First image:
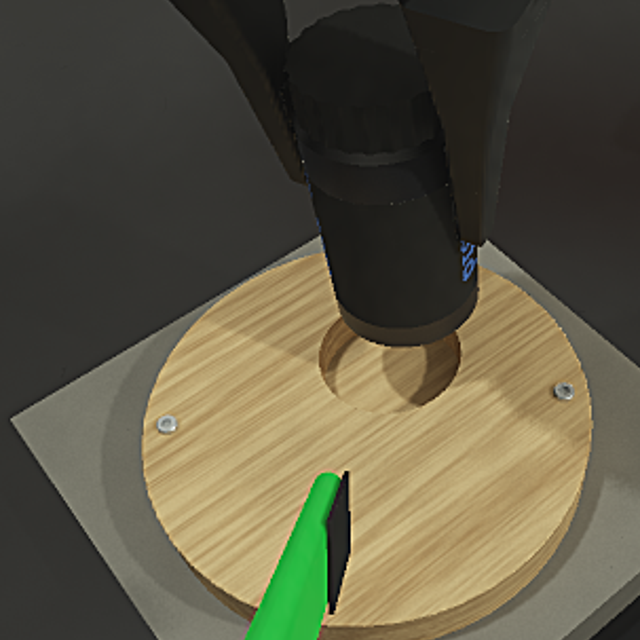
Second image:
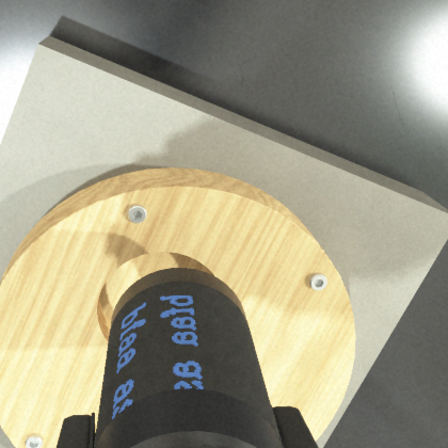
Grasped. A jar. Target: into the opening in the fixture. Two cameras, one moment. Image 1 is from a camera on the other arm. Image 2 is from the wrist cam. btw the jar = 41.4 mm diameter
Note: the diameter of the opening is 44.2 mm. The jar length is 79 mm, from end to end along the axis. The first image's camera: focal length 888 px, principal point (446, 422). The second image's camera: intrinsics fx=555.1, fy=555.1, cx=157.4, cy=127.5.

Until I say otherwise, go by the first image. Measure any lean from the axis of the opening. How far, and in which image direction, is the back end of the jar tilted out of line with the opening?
2° to the left
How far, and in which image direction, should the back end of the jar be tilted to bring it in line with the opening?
2° to the right
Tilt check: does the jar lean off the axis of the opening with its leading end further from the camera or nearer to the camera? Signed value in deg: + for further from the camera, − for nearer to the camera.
-3
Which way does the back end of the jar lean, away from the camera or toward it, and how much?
Away from the camera, 3 degrees.
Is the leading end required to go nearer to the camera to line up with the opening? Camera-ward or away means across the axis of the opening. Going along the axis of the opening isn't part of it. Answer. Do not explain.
yes
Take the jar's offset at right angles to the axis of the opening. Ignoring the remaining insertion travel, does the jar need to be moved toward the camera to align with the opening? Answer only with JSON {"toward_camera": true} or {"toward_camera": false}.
{"toward_camera": true}
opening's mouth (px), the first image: (389, 353)
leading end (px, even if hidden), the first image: (408, 297)
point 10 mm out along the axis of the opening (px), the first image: (387, 333)
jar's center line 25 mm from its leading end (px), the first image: (399, 233)
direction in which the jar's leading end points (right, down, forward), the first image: [0.07, 0.57, 0.82]
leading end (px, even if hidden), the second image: (178, 325)
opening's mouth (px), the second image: (161, 310)
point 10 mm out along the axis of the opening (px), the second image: (163, 327)
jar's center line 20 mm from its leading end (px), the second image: (181, 368)
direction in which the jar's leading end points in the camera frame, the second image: [0.00, -0.24, 0.97]
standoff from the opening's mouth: 20.5 mm
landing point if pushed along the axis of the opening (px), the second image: (172, 289)
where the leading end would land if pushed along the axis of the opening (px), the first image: (412, 340)
